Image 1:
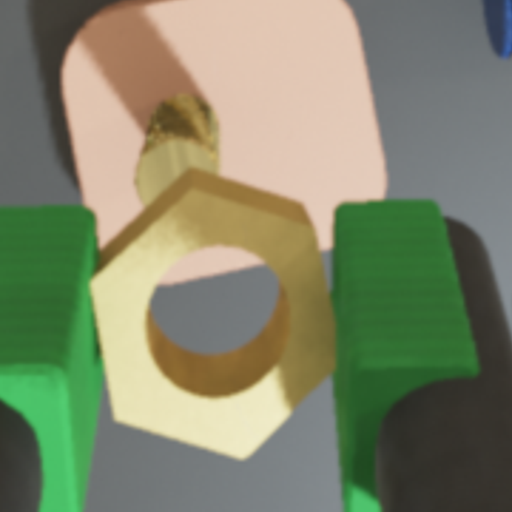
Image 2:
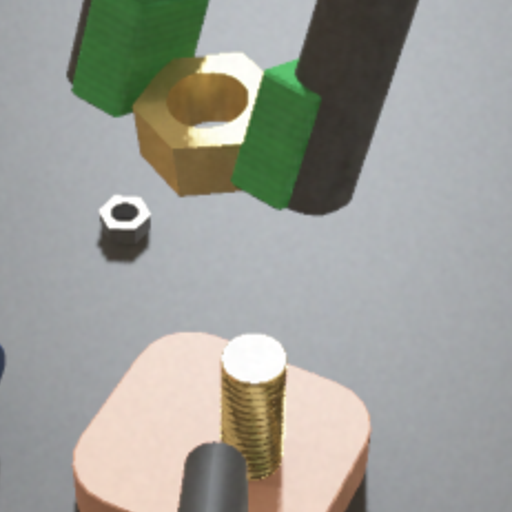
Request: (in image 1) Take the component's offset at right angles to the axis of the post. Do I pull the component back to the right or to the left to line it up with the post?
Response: left
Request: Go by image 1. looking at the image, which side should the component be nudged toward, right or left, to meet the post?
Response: left
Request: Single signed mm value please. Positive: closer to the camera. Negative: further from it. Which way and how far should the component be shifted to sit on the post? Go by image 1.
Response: -4.9
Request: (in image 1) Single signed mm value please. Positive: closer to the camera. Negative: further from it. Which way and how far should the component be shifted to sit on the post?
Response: -4.9
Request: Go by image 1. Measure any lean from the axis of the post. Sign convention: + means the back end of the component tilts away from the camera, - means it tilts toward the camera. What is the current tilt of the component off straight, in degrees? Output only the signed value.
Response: -4.7
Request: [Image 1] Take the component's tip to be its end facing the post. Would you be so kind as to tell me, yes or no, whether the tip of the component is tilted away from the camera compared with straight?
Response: Yes
